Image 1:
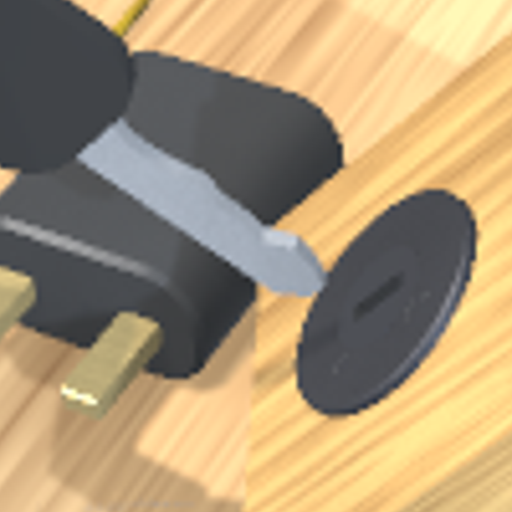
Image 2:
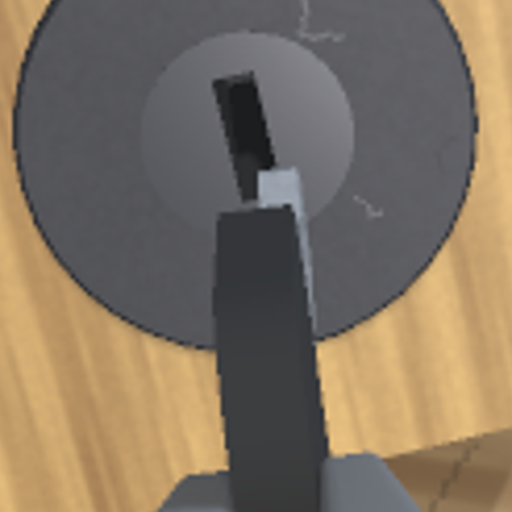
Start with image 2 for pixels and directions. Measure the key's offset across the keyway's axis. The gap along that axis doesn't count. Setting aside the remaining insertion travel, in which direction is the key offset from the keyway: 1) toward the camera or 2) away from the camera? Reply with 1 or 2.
2
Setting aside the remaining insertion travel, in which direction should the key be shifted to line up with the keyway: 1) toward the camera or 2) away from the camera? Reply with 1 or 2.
1
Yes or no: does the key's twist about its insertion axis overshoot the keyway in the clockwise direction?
Yes
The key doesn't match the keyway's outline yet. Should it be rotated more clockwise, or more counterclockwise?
It should be rotated more counterclockwise.
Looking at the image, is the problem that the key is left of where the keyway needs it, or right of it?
It's right of it.
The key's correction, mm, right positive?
-1.7 mm
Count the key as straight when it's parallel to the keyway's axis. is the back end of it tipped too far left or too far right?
left
